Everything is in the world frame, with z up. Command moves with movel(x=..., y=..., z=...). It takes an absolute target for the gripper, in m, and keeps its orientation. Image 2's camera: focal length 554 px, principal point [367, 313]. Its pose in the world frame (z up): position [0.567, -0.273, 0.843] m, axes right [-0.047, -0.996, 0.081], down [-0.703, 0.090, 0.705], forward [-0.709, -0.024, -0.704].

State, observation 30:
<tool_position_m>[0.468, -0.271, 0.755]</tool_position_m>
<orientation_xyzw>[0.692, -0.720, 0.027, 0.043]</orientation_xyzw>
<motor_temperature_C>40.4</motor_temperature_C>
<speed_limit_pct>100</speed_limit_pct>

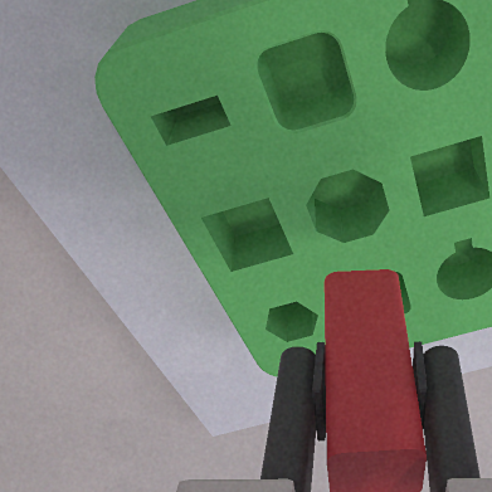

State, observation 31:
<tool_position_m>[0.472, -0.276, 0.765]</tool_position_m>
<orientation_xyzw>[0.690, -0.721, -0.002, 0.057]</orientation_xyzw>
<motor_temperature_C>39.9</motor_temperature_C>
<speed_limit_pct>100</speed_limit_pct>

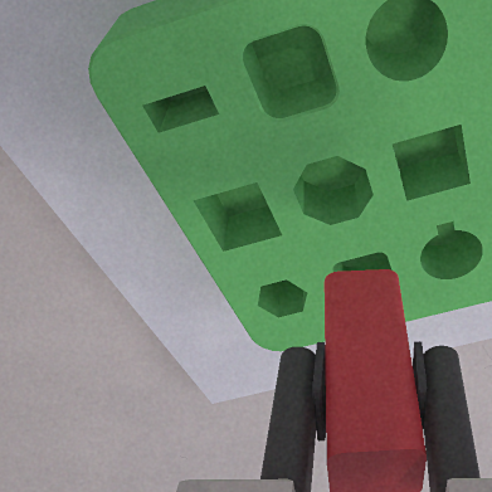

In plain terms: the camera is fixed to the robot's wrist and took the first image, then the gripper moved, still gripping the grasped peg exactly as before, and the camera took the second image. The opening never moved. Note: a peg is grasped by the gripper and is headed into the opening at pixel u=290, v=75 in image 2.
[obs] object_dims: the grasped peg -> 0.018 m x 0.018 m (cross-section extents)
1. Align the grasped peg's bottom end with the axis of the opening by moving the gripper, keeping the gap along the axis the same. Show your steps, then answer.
Now at [0.472, -0.276, 0.765]
Move by [0.038, 0.013, 0.000]
x: 0.472 + 0.038 = 0.510
y: -0.276 + 0.013 = -0.263
z: 0.765 + 0.000 = 0.765
Answer: movel(x=0.510, y=-0.263, z=0.765)

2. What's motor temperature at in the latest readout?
39.9 C

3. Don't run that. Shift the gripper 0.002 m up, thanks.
movel(x=0.472, y=-0.276, z=0.767)

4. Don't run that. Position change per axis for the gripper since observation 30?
[0.004, -0.005, 0.010]
